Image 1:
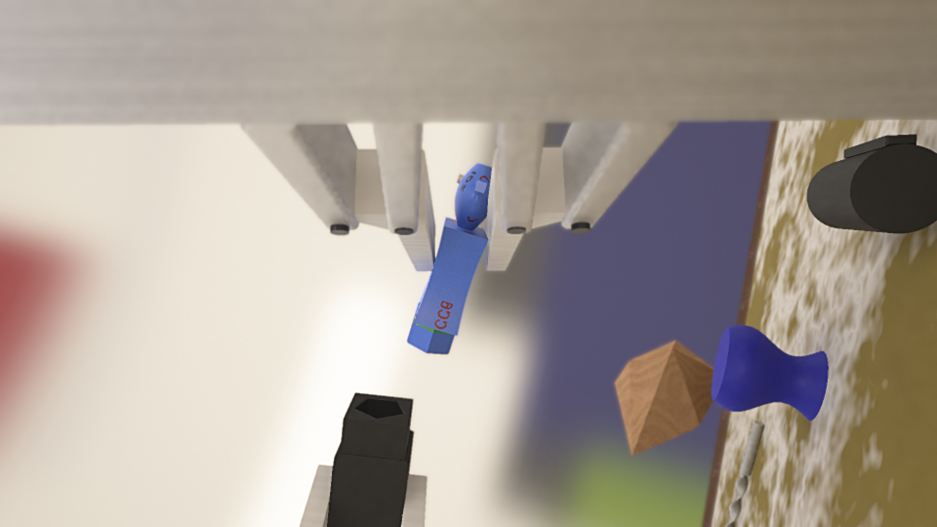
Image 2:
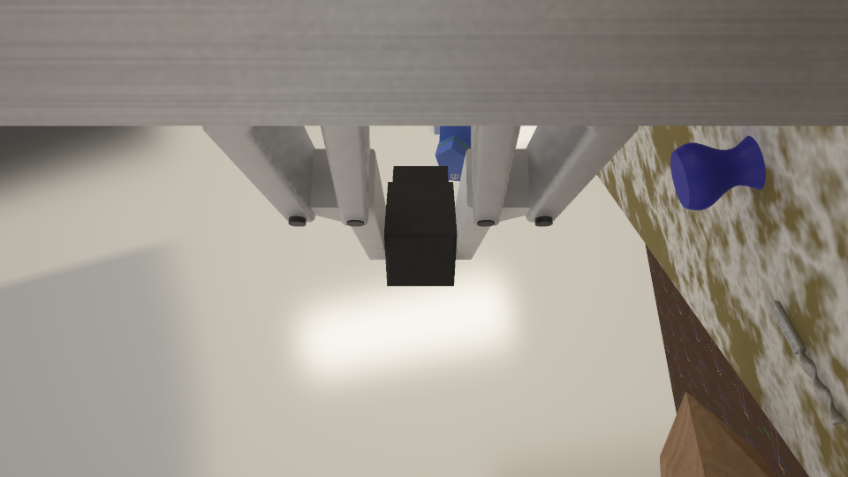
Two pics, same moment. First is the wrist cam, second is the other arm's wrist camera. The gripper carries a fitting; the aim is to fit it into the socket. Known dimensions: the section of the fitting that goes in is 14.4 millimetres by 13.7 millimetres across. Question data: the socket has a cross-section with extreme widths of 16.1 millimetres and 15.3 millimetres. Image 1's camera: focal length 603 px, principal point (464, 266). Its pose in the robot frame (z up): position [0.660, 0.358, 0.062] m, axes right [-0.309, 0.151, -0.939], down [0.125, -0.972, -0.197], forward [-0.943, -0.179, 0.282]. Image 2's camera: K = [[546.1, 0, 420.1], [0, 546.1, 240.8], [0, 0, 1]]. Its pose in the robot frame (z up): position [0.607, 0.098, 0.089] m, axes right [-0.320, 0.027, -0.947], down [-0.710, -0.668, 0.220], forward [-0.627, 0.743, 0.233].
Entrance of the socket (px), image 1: (380, 407)
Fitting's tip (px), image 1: (427, 346)
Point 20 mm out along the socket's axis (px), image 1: (386, 349)
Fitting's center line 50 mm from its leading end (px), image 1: (473, 200)
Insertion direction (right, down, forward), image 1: [-0.12, 0.98, 0.17]
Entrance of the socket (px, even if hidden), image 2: (420, 188)
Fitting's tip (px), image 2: (451, 162)
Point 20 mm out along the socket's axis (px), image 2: (420, 160)
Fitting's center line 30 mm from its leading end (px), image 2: (460, 128)
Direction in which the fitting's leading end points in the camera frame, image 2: [-0.18, 0.64, -0.75]
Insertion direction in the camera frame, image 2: [0.00, 0.66, -0.75]
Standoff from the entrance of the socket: 21.9 mm
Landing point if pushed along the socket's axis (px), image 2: (453, 192)
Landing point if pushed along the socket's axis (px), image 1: (420, 409)

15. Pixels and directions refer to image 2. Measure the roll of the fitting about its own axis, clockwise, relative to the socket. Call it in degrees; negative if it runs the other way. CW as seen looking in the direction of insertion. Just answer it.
0

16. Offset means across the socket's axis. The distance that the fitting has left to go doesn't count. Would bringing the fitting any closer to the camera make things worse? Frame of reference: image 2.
No

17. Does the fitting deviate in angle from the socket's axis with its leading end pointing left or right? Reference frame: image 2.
Left

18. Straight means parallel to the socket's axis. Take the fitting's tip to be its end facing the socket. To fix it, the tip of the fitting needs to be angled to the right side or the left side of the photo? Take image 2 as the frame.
It needs to be angled to the right side.
